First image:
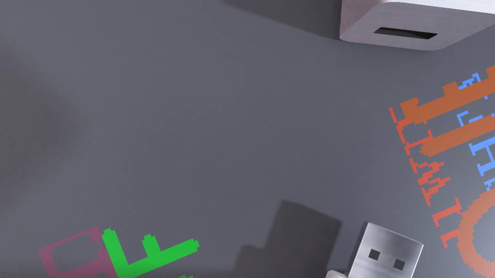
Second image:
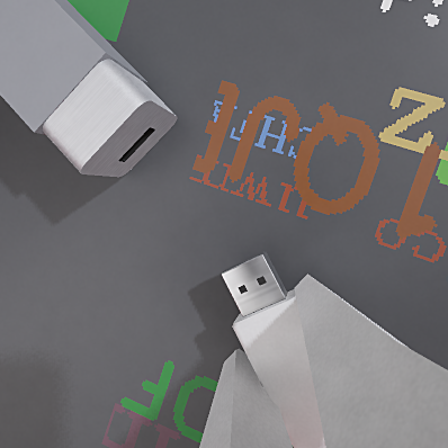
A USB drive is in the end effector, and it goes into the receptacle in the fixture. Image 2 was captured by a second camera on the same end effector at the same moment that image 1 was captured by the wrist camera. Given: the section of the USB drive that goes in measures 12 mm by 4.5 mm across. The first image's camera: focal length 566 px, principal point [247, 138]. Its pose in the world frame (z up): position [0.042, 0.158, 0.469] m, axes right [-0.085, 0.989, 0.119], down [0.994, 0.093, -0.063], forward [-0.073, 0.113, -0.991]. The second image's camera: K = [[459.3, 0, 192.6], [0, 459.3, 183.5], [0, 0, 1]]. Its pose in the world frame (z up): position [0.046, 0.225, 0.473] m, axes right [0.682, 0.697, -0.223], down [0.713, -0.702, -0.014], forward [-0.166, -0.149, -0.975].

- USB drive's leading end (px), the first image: [393, 231]
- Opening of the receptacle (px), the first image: [405, 33]
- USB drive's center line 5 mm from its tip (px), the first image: [385, 255]
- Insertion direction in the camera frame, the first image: [0.08, -0.99, 0.07]
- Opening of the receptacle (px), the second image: [137, 145]
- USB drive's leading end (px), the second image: [243, 262]
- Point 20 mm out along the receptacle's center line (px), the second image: [187, 198]
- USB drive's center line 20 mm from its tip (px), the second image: [280, 335]
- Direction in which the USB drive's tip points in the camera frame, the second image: [-0.45, -0.89, 0.10]
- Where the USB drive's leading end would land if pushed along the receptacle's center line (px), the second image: [133, 145]
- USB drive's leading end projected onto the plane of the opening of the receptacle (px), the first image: [406, 30]

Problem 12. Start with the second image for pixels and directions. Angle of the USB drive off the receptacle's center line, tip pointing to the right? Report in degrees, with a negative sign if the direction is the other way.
16.4

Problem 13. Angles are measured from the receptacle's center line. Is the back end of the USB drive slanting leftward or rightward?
It slants leftward.

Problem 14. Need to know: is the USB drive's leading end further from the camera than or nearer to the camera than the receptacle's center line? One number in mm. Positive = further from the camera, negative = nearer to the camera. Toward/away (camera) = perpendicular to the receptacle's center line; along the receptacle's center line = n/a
-2.0

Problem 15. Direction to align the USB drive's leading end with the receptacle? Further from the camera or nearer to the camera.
Further

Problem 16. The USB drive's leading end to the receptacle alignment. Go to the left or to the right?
Right

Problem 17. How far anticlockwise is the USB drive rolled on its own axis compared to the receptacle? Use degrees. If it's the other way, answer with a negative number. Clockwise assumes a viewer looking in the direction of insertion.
6.8

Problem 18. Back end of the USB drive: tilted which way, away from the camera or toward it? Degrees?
Away from the camera, 4.1°

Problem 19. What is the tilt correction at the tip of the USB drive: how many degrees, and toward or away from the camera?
4.1° away from the camera
